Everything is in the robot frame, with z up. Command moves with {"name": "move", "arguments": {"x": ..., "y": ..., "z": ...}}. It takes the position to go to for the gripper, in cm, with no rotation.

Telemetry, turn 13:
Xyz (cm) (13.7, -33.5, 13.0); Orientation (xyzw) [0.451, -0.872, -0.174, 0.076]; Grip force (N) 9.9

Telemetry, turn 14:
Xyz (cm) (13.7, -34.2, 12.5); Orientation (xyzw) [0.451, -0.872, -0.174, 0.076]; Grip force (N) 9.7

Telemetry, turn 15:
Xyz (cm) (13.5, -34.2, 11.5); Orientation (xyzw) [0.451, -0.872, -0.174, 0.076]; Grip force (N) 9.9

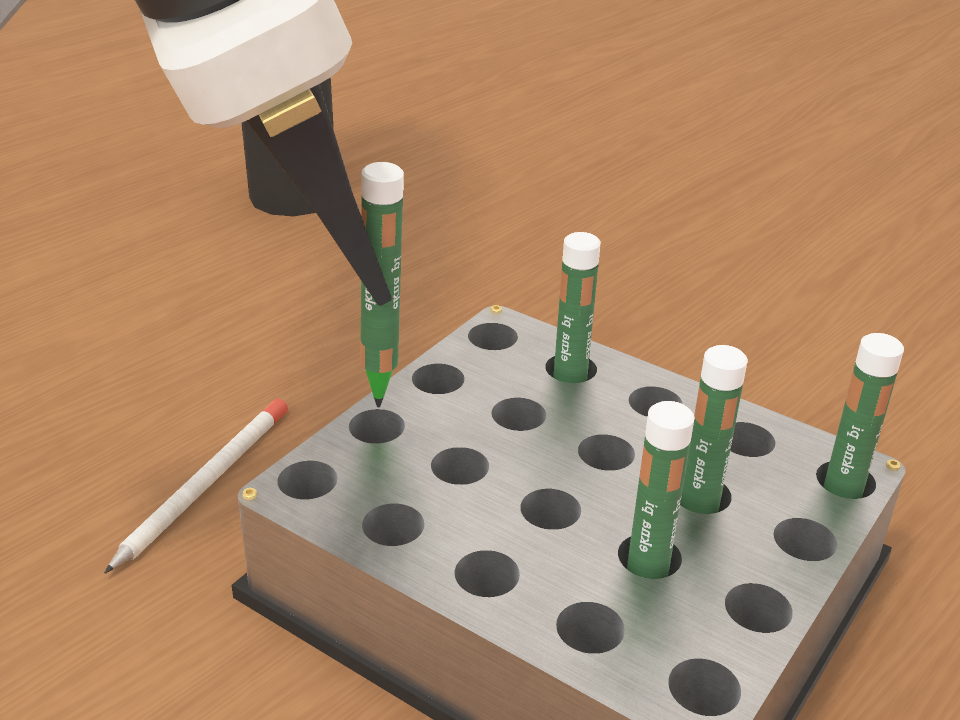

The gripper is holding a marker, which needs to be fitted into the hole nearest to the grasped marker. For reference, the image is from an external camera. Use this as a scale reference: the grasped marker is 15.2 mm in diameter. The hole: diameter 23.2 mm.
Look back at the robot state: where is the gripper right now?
(13.5, -34.2, 11.5)
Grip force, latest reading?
9.9 N
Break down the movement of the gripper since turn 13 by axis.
(-0.2, -0.7, -1.5)
